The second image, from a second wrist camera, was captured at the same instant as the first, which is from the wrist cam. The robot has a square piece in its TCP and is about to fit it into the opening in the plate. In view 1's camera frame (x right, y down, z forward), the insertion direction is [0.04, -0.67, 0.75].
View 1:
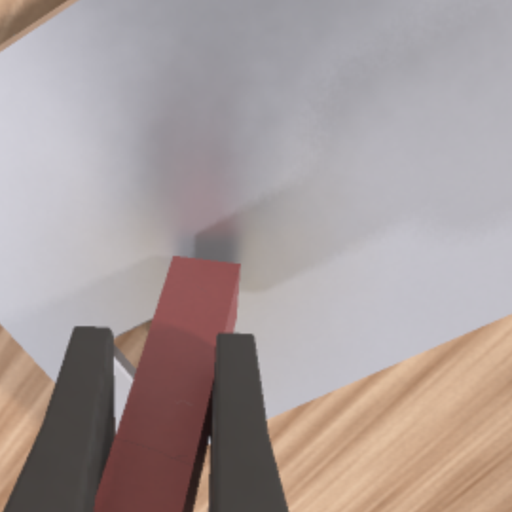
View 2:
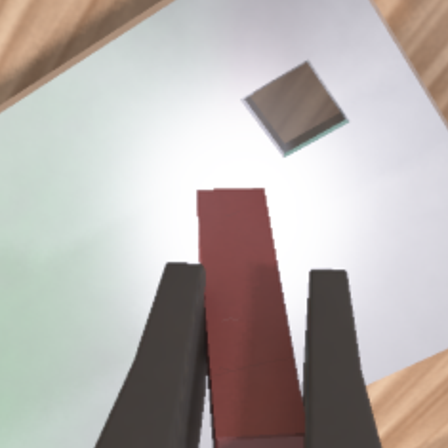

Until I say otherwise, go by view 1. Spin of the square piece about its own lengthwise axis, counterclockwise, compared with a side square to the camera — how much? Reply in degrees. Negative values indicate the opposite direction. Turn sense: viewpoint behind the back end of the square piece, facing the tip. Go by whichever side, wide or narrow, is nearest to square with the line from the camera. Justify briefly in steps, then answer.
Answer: Across its tip, its midline runs from (172, 282) to (238, 290)
Square to the camera, that would run from (173, 277) to (238, 295)
So it's rolled about 10° counterclockwise
Final answer: 10

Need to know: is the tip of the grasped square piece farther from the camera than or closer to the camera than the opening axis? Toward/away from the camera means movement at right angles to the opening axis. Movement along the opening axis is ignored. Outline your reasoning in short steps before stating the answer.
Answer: View 1: tip at (205, 286), opening at (147, 354)
View 2: tip at (230, 216), opening at (295, 110)
Let g be the gap along the axis, d the offset away from view 1's camera, and s the offset to the right in view 1
s ≈ 6.4 mm
In view 1 it looks -9.2 mm out along the axis: 0.62 g + 0.78 d - 0.03 s = -9.2
In view 2 it looks 12.4 mm out along the axis: 0.47 g - 0.88 d - 0.1 s = 12.4
Solving: g = 2.5 mm, d = -13.5 mm
Final answer: closer

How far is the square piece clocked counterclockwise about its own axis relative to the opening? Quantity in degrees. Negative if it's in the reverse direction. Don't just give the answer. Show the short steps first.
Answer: Across its tip, its midline runs from (172, 282) to (238, 290)
Matched to the opening, that would run from (178, 298) to (234, 274)
So it's rolled about 35° clockwise
Final answer: -35

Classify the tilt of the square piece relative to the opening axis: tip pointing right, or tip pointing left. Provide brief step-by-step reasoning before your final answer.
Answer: Tip at (205, 286)
30 mm back along its center line: (159, 459)
If it were straight, that would be at (192, 457)
The difference has a component of 32.6 px left
At about 9.94 px/mm, that's 32.6 / 9.94 = 3.3 mm
Its back end leans asin(3.3 / 30) = 6° that way, so its tip points right
Final answer: right

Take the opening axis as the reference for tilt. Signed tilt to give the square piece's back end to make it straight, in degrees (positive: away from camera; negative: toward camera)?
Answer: -2°
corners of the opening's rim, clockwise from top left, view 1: (102, 345), (155, 318), (191, 363), (139, 388)
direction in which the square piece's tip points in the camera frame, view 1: [0.15, -0.67, 0.72]
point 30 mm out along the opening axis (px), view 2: (295, 266)
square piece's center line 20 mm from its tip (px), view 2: (243, 317)
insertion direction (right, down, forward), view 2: [-0.01, -0.66, 0.75]
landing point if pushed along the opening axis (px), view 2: (231, 204)
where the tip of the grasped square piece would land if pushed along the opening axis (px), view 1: (206, 274)

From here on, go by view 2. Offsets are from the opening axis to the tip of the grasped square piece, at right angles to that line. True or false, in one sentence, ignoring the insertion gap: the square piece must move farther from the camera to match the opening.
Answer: False, it must not move farther from the camera.

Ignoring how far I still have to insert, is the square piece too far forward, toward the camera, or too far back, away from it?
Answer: It's too far back.
